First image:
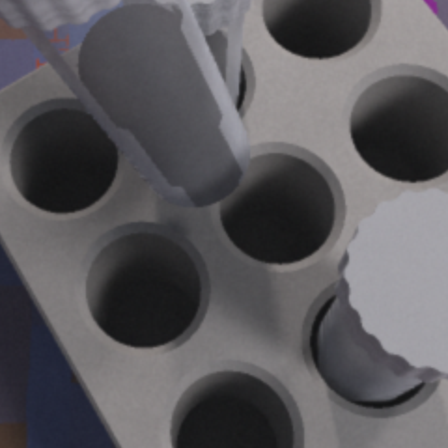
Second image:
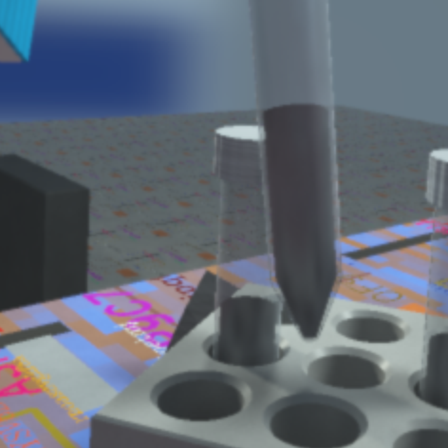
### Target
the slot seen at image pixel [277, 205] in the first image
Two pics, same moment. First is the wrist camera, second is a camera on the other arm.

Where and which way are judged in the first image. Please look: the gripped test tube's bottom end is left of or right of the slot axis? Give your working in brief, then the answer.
Tip at (210, 179), slot at (277, 205)
Gap along the axis ≈ 11.0 mm
Pushed straight in, it lands at (210, 194)
Its miss has a component of 66.1 px left
Scale that way ≈ 5.18 px/mm
Offset = 66.1 / 5.18 = 12.8 mm
So: left
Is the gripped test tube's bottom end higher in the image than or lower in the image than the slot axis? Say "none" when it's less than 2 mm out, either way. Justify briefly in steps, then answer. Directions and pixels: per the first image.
Tip at (210, 179), slot at (277, 205)
Gap along the axis ≈ 11.0 mm
Pushed straight in, it lands at (210, 194)
Its miss has a component of 13.0 px up in the image
Scale that way ≈ 4.99 px/mm
Offset = 13.0 / 4.99 = 2.6 mm
So: higher
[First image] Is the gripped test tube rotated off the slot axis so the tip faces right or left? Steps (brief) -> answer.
Tip at (210, 179)
50 mm back along its center line: (155, 91)
If it were straight, that would be at (211, 87)
The difference has a component of 56.0 px left
At about 6.81 px/mm, that's 56.0 / 6.81 = 8.2 mm
Its rear end leans asin(8.2 / 50) = 9° that way, so its tip points right
So: right
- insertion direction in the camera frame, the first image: [0.14, 0.37, 0.92]
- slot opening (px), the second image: (346, 366)
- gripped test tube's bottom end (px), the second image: (310, 337)
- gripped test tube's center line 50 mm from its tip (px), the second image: (298, 162)
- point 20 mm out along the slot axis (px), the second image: (351, 298)
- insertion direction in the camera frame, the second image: [-0.06, 0.99, 0.12]
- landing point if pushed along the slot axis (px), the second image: (307, 375)
